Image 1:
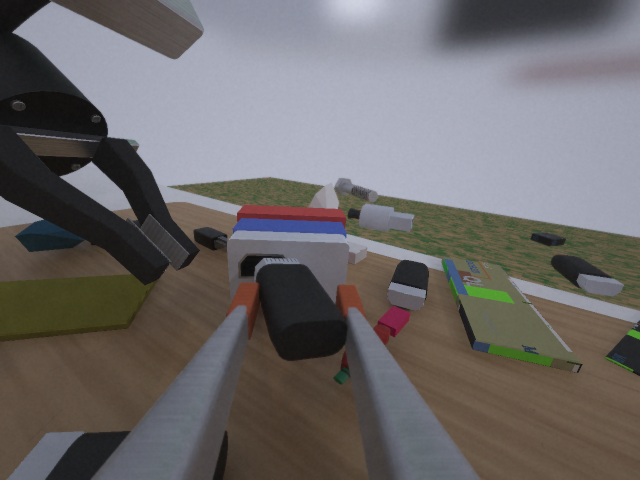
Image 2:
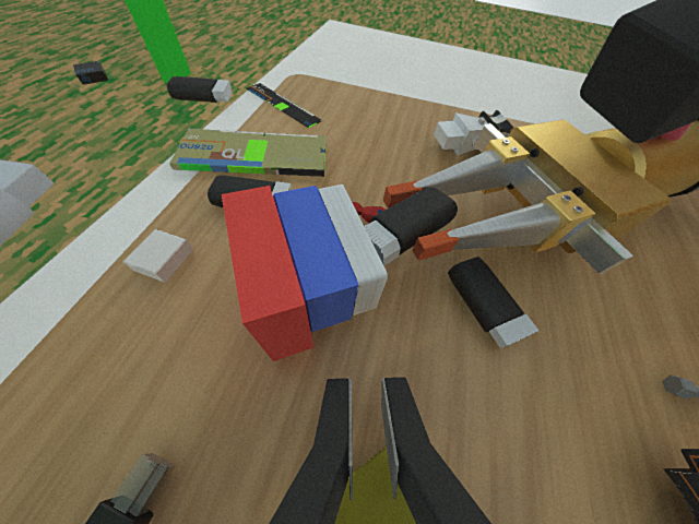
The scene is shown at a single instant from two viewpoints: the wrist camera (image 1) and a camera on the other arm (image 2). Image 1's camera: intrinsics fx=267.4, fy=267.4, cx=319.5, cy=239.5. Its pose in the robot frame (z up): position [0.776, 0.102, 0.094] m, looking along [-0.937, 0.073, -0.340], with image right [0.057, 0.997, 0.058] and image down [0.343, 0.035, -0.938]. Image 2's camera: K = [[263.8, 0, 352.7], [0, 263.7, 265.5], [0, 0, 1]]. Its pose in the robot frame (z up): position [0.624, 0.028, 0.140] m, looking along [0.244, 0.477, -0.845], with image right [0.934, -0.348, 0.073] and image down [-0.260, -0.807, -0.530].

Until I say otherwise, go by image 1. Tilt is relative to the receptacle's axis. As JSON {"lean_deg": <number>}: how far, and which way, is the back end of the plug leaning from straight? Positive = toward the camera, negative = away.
{"lean_deg": 5}
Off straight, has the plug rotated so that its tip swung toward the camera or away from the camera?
Away from the camera
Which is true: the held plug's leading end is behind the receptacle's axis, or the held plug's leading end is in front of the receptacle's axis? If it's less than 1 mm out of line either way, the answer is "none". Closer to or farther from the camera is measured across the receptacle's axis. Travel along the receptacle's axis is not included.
In front
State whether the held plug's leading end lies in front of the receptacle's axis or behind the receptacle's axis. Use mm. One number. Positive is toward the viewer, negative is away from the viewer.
2.3
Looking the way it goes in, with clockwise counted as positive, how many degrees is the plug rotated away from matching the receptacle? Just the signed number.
+7
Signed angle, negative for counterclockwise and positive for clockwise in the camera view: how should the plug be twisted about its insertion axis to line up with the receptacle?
-7°
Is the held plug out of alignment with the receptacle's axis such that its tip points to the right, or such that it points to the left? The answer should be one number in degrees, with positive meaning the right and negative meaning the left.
-16
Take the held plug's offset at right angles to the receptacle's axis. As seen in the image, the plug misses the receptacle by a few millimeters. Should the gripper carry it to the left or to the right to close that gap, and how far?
To the left, 6.6 mm
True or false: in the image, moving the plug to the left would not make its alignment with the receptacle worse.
True
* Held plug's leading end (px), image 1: x=279, y=268
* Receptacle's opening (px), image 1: x=264, y=266
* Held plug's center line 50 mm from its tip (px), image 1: x=313, y=340
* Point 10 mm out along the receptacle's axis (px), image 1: x=261, y=276
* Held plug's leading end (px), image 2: x=369, y=245
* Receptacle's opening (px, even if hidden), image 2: x=368, y=259
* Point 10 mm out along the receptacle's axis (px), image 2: x=387, y=254
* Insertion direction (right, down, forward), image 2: [-0.93, 0.26, -0.24]
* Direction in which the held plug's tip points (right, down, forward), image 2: [-0.80, 0.49, -0.35]
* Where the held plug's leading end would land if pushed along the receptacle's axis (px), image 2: x=363, y=247
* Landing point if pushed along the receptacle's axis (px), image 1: x=279, y=265
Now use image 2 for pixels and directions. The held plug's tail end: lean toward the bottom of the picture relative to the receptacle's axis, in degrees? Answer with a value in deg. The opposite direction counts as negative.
-15
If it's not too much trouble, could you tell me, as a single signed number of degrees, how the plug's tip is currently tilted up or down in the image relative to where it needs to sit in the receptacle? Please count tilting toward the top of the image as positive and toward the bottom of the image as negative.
-15°
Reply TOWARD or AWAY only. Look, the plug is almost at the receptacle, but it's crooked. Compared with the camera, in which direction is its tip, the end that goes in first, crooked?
TOWARD
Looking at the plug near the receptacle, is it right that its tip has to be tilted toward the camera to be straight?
No
